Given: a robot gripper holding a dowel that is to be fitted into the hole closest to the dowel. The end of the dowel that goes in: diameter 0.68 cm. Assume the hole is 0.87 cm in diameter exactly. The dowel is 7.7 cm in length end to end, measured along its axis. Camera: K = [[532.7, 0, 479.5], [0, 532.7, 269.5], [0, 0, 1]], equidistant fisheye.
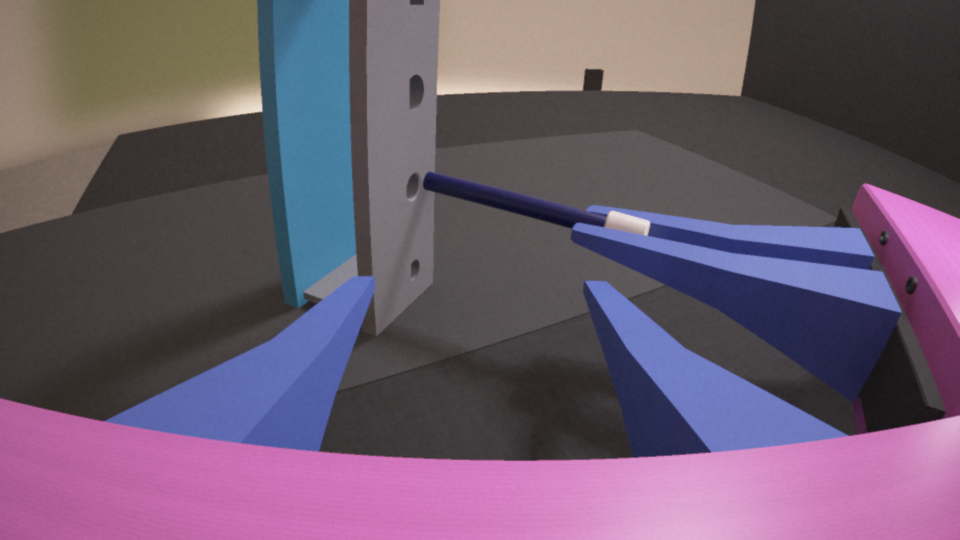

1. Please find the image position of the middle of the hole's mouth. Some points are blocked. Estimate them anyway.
(413, 186)
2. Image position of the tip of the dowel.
(427, 180)
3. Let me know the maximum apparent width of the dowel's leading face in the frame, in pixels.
19
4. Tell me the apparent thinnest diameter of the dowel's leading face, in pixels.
9
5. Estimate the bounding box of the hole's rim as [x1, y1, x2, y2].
[407, 174, 420, 199]
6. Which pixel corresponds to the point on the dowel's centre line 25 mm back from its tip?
(492, 197)
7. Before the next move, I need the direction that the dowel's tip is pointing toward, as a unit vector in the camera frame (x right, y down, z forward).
[-0.90, -0.28, 0.33]
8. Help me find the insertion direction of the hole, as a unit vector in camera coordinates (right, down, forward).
[-0.91, -0.24, 0.33]
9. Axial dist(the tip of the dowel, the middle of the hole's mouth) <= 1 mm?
yes
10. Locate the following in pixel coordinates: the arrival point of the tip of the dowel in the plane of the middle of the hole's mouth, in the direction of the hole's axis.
(427, 180)
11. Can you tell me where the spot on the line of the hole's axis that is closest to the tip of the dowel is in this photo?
(414, 187)
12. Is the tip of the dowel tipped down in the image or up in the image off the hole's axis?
up
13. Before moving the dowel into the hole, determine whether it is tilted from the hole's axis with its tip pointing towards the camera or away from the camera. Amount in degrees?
0°
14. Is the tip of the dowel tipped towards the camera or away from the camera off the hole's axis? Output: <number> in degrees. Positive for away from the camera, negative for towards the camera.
0
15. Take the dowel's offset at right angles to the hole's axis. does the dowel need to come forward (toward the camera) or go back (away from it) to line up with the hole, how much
forward, 8.8 mm
